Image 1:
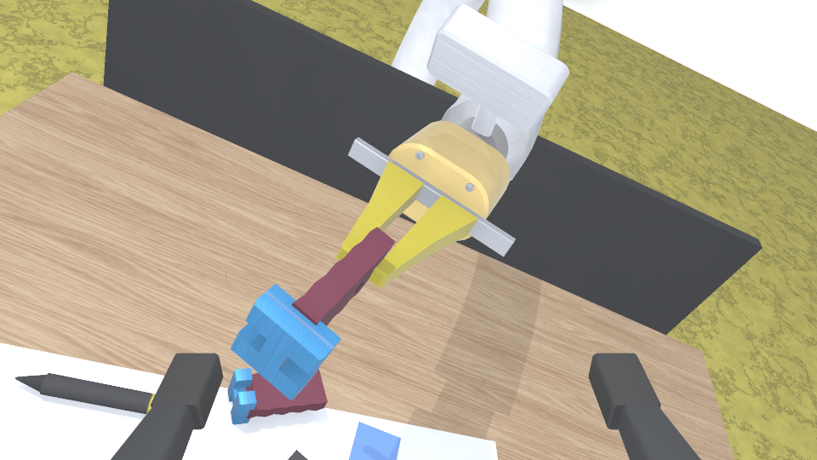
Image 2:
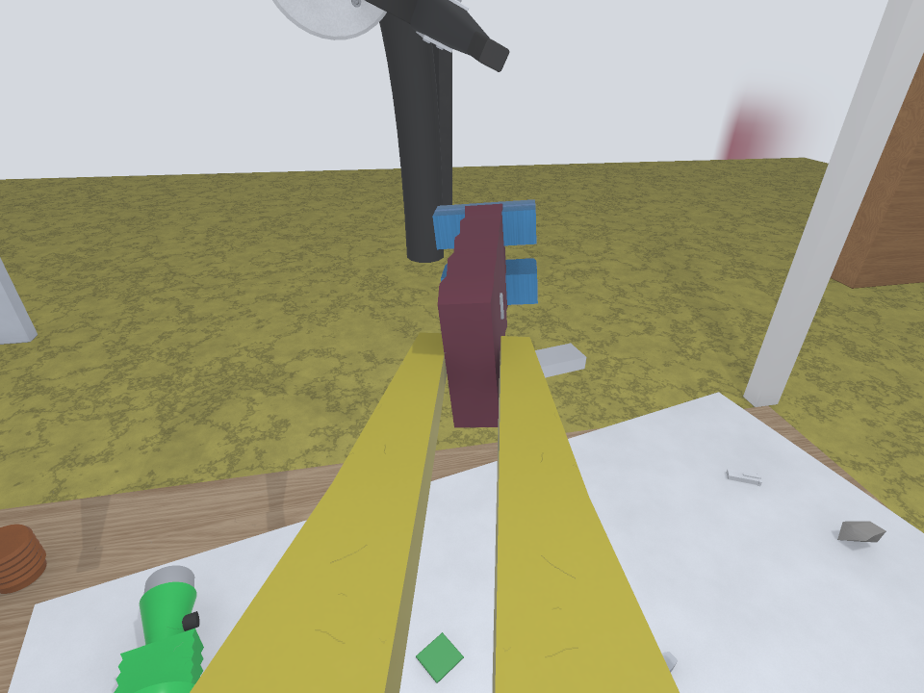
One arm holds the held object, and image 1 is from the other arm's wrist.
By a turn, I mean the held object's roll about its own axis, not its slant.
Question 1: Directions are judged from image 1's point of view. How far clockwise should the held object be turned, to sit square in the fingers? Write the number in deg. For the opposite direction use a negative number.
-6

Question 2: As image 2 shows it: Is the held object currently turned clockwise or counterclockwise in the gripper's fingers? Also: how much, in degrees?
Counterclockwise, 6°

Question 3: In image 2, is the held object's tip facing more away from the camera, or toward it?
Away

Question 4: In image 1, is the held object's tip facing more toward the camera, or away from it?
Toward
